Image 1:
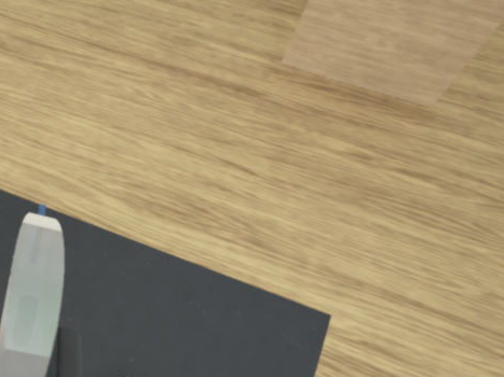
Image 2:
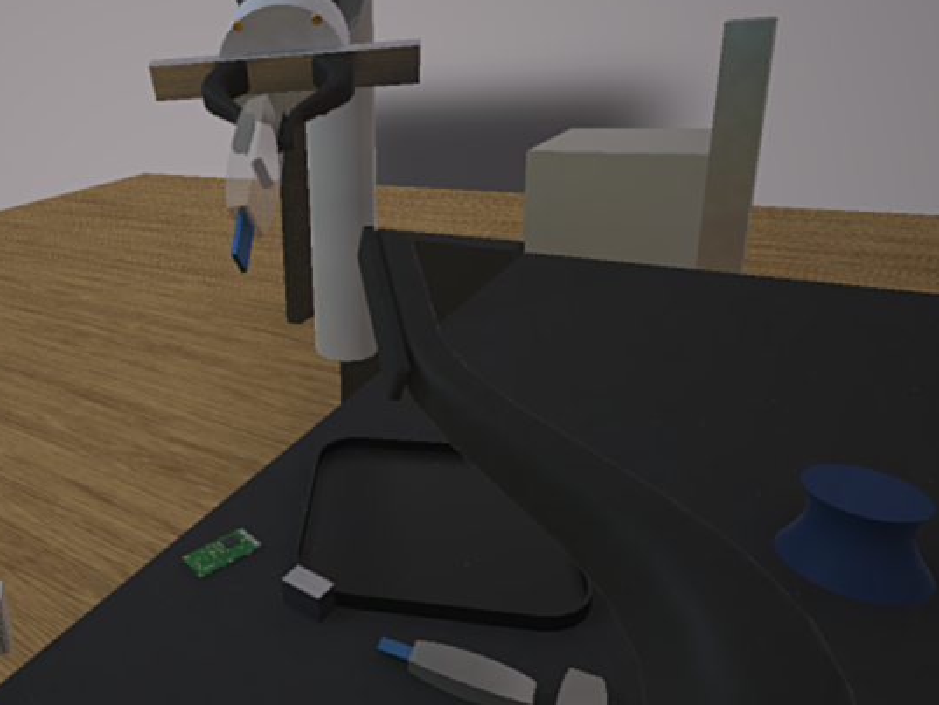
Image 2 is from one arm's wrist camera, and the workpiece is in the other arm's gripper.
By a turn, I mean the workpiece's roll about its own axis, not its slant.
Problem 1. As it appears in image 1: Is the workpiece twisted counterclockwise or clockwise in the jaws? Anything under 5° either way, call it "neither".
clockwise

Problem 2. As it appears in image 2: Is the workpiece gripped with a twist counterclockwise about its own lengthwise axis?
yes
